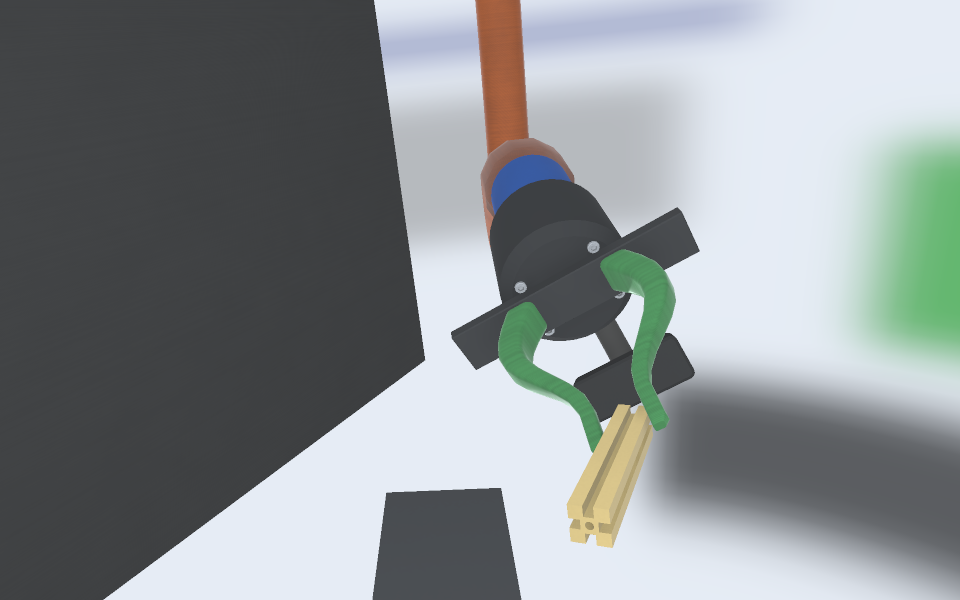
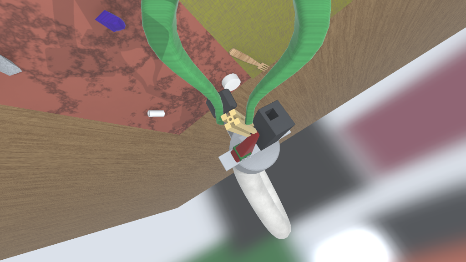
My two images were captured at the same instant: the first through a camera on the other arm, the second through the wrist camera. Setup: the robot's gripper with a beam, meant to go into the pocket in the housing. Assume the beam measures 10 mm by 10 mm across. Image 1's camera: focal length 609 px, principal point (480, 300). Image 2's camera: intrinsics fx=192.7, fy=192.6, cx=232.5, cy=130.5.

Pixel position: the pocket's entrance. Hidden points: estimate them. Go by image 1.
(459, 530)

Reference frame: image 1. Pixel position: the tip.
(589, 526)

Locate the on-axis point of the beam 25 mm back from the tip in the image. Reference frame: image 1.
(613, 471)

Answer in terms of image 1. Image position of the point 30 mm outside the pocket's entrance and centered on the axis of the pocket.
(454, 458)

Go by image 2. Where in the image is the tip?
(249, 129)

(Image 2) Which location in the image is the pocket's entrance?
(271, 114)

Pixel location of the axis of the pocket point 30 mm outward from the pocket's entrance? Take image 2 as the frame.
(282, 98)

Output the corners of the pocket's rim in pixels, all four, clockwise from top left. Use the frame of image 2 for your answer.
(264, 112), (272, 107), (278, 116), (270, 120)

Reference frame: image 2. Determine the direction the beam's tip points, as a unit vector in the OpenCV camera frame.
[0.30, 0.11, 0.95]

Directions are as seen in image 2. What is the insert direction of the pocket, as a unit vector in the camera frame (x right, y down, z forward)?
[-0.12, 0.36, 0.93]

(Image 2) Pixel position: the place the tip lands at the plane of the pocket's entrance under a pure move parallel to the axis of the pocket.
(248, 132)

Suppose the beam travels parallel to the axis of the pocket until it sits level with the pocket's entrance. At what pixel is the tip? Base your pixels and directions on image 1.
(595, 542)

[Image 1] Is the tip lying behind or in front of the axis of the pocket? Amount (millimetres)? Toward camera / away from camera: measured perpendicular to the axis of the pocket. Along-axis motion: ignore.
Behind, 11.0 mm

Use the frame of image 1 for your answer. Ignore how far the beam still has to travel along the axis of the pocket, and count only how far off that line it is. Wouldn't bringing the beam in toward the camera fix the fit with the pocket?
Yes

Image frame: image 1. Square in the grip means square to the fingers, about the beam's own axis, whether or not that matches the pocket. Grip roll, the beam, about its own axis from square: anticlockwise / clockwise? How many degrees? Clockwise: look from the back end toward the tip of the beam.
Anticlockwise, 24°

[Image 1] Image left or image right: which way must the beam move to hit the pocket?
Image left

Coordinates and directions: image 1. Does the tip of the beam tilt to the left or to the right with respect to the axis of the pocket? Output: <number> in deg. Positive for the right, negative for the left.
-28

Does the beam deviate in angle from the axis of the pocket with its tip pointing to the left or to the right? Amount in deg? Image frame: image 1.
Left, 28°

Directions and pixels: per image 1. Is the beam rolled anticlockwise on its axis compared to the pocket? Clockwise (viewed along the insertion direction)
No
